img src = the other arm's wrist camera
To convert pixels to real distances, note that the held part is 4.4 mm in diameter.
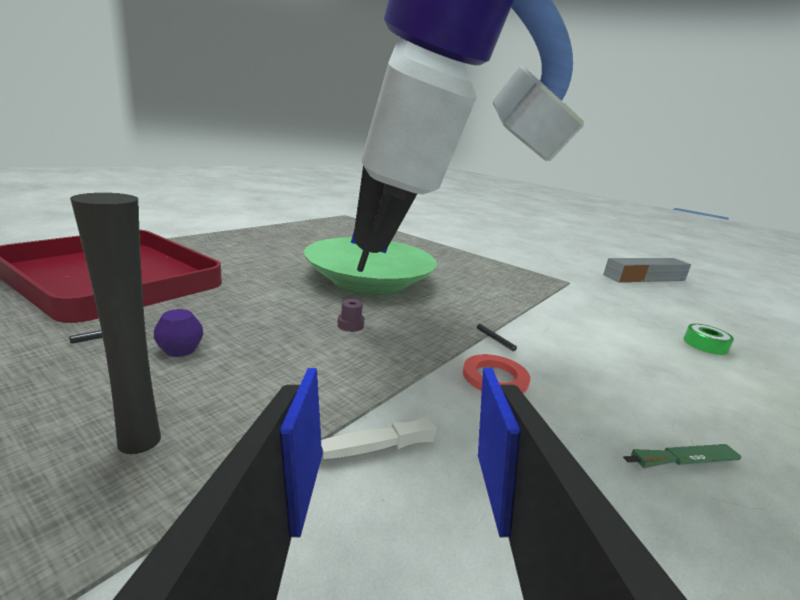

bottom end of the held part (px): (359, 270)
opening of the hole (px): (352, 302)
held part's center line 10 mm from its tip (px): (364, 257)
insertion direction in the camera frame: [-0.11, 0.92, 0.38]
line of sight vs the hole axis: 67°
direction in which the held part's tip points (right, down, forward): [-0.31, 0.75, 0.58]
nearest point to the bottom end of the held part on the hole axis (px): (354, 269)
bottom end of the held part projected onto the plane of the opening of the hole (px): (357, 303)

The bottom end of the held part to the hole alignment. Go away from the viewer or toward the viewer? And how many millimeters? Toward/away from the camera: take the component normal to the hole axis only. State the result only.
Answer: away, 0.4 mm

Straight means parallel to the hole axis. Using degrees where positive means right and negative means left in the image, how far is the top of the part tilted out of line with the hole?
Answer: 11°

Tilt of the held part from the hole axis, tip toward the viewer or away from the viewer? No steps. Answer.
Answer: away

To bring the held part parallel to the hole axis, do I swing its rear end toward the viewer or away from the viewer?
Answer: away
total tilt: 19°
